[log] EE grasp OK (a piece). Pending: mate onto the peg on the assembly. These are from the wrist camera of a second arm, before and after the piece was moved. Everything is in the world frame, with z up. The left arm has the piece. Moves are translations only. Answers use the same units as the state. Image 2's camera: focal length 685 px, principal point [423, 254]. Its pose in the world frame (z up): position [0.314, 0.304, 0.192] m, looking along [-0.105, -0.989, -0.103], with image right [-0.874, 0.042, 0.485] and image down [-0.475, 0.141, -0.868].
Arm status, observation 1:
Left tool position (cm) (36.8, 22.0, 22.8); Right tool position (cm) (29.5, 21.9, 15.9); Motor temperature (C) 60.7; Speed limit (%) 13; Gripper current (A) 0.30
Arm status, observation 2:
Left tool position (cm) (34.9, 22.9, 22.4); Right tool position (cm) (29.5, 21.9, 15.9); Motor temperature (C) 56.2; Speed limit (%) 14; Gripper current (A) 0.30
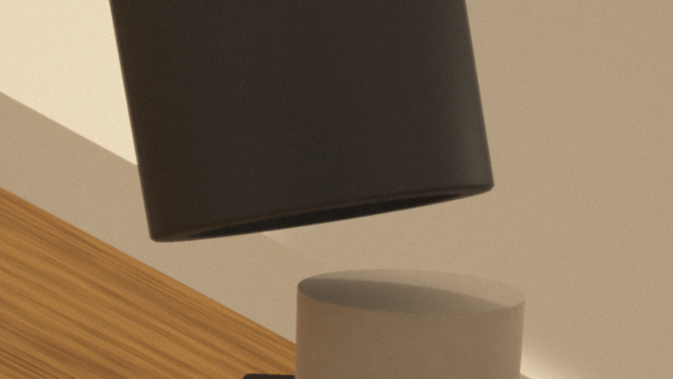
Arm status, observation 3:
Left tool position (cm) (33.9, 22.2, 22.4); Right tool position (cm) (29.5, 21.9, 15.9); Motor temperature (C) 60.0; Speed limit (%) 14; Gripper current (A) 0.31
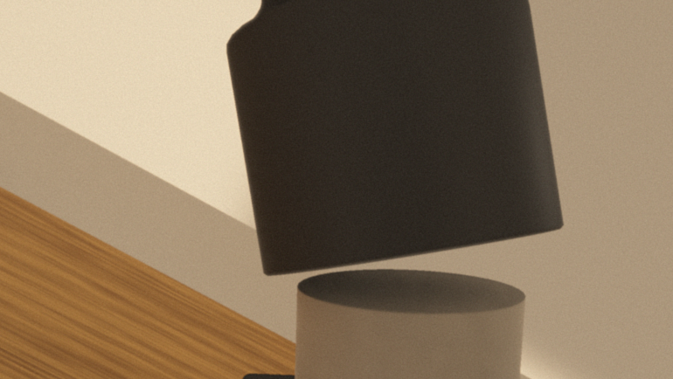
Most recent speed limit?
14%
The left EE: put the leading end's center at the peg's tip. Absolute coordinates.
(33.7, 22.2, 22.0)
